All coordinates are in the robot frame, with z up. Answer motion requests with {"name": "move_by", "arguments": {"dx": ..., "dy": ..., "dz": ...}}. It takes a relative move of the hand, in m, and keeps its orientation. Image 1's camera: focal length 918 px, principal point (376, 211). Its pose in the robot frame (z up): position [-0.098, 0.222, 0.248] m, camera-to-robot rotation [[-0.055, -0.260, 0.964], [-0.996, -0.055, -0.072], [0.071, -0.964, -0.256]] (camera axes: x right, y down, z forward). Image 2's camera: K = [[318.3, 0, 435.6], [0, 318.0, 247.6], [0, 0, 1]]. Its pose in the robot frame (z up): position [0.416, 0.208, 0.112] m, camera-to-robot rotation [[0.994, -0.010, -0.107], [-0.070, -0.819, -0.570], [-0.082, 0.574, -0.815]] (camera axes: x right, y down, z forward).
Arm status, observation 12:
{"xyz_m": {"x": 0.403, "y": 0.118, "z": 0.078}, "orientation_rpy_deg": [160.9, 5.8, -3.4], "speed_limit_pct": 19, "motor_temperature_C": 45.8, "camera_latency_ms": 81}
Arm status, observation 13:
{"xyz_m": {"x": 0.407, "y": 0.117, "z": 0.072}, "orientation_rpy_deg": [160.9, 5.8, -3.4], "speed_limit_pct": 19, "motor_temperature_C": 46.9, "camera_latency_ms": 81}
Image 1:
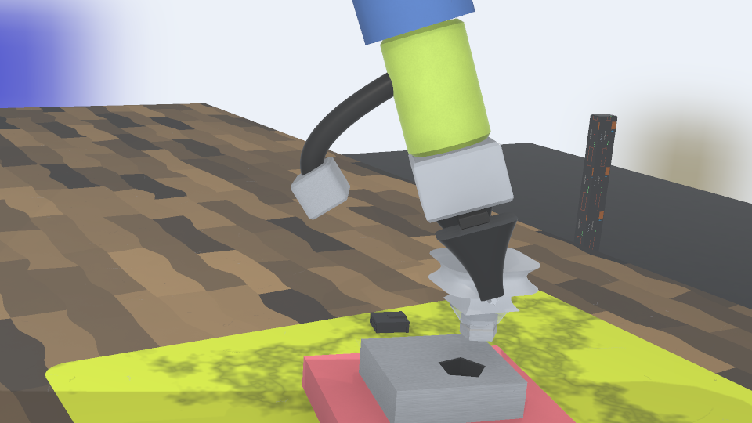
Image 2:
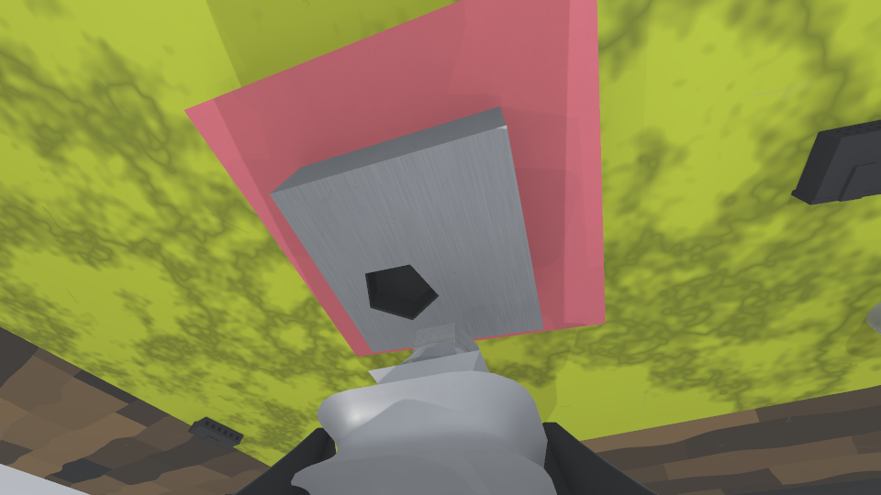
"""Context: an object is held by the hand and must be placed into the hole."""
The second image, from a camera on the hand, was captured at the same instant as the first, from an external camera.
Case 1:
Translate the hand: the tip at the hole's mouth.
{"name": "move_by", "arguments": {"dx": -0.017, "dy": 0.011, "dz": -0.013}}
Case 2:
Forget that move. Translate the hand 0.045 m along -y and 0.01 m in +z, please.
{"name": "move_by", "arguments": {"dx": 0.000, "dy": -0.045, "dz": 0.010}}
